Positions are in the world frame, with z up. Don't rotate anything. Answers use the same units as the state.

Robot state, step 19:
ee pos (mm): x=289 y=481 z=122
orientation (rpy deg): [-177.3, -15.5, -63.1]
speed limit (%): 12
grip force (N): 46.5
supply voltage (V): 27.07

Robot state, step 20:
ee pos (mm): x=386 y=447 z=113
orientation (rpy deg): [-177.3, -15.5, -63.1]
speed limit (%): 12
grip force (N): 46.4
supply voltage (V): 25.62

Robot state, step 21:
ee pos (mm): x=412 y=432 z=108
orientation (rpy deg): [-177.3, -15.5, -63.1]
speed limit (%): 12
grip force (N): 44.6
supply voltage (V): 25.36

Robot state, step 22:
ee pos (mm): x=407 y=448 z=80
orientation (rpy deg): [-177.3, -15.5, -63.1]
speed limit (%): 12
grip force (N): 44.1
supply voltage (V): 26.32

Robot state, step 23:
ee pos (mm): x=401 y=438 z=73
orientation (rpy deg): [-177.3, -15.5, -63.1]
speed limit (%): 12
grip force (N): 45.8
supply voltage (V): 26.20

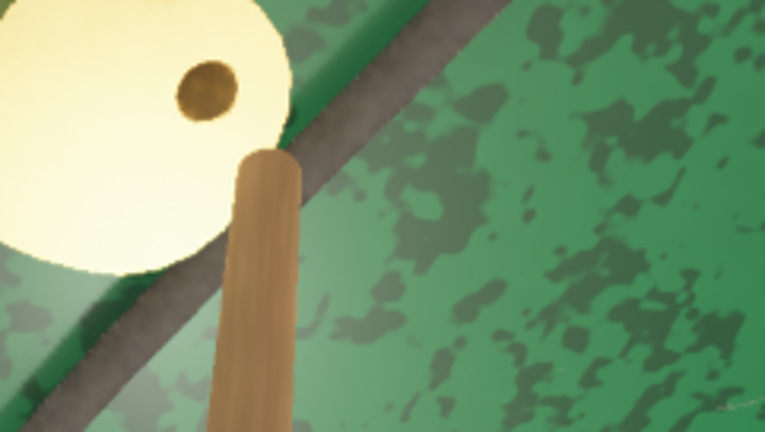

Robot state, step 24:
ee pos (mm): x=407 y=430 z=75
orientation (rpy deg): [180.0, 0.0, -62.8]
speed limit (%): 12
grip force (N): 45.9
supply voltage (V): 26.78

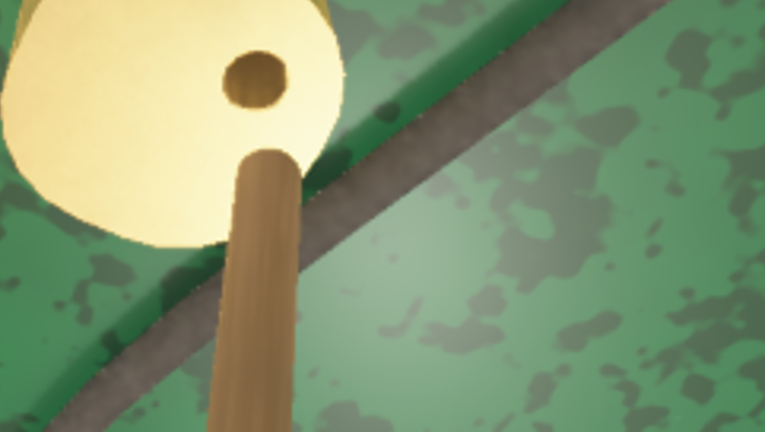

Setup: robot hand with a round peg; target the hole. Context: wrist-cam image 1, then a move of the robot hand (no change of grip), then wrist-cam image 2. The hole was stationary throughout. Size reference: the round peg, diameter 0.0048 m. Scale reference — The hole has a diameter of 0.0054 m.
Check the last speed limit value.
12%
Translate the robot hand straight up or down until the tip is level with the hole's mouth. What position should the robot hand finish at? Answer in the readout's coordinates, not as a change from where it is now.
x=407 y=430 z=60
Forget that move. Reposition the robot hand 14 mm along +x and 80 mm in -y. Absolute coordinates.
x=421 y=350 z=75
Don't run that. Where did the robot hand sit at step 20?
x=386 y=447 z=113
